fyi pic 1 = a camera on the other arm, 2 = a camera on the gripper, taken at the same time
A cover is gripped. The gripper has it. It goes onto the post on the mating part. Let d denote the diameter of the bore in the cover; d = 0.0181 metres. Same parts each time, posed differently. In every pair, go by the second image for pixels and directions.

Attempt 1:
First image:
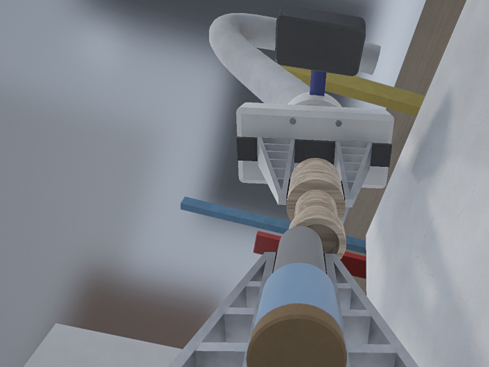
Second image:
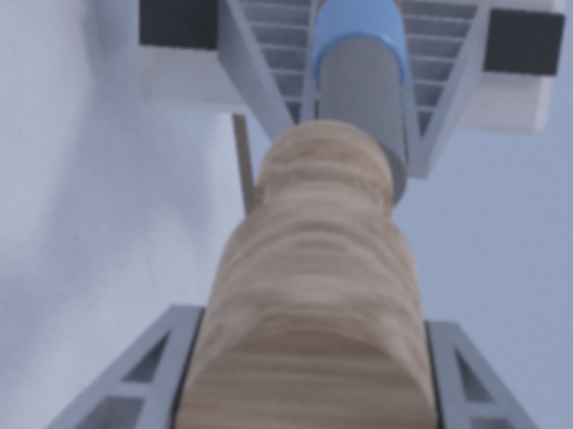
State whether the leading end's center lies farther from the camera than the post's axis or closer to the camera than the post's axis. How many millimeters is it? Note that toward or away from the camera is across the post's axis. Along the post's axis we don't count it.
Closer, 0.6 mm

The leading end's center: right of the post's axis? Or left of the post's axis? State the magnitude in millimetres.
Left, 6.3 mm

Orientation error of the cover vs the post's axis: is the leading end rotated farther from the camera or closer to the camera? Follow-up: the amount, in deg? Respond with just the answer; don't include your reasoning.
Farther, 10°

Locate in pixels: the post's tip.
[360, 180]

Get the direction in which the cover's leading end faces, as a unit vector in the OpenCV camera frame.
[-0.03, -0.41, 0.91]

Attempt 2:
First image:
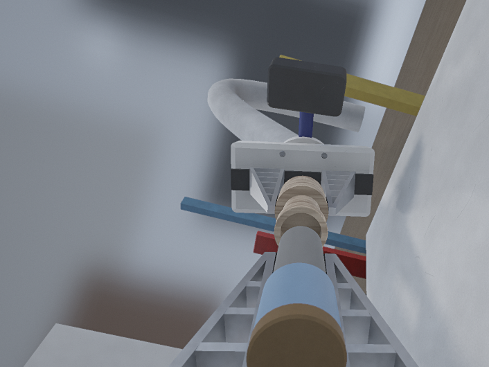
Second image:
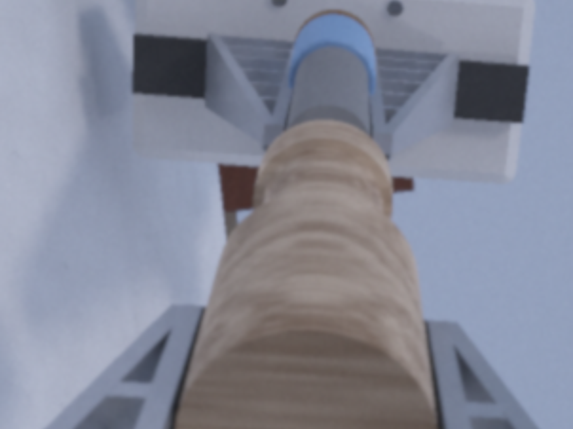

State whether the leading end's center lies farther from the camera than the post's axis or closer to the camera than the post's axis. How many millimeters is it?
0.0 mm

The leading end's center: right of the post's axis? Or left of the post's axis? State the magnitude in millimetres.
0.0 mm

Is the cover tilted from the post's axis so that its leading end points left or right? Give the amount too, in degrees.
0°

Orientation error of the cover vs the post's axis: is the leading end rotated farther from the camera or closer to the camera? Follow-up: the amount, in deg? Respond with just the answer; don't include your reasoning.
0°

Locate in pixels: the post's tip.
[327, 146]

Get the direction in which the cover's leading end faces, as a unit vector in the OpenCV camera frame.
[-0.03, -0.41, 0.91]
